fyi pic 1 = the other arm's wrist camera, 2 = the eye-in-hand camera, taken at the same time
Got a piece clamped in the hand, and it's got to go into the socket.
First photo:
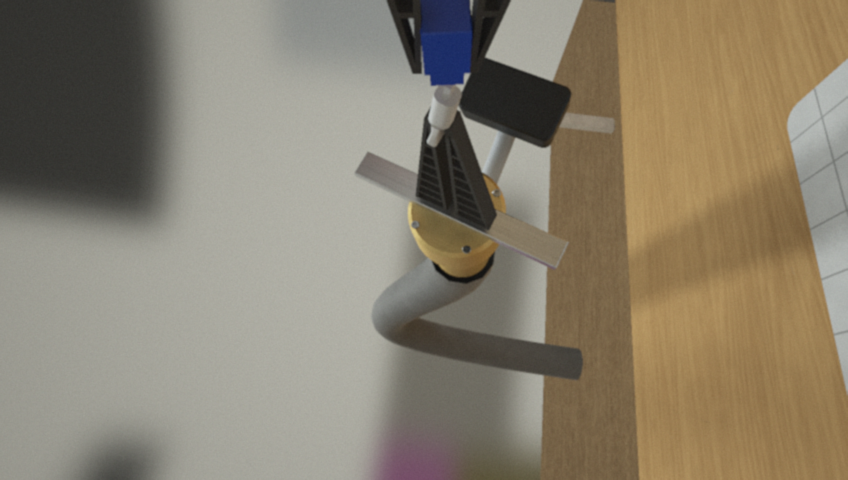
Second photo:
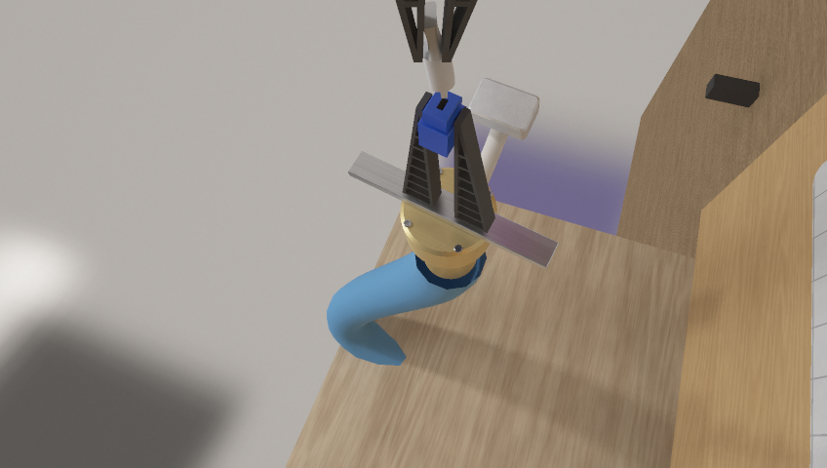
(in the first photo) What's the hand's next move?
Tilt the piece's tail end 10° right, pivoting on its tip. Roll it 30° clockwise, as seen from its tail end. Shift the piece 1 mm left and 1 mm toward the camera. Then slide it straight in.

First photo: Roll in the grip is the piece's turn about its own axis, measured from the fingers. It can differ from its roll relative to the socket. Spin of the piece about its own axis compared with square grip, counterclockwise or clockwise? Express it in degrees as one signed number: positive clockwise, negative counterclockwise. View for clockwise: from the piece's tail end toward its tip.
1

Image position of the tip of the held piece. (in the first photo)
(450, 83)

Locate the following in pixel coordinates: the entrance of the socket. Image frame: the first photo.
(446, 68)

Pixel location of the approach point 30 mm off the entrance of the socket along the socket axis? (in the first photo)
(447, 121)

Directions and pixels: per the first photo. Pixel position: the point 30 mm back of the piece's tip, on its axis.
(437, 131)

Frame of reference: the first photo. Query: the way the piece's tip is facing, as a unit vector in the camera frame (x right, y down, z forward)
[0.12, -0.31, -0.94]

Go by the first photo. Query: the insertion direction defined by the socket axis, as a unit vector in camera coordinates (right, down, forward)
[-0.06, -0.30, -0.95]

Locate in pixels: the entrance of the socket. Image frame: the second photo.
(442, 104)

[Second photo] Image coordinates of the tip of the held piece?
(444, 93)

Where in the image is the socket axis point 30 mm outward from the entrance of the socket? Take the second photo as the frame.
(443, 47)

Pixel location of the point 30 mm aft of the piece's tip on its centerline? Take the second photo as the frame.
(430, 24)

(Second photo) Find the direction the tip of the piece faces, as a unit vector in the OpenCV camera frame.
[0.20, 0.39, 0.90]

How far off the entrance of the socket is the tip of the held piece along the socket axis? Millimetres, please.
9 mm

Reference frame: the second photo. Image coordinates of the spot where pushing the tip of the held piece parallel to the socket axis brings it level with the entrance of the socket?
(444, 107)

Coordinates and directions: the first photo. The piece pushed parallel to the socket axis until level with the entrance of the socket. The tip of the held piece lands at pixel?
(450, 65)
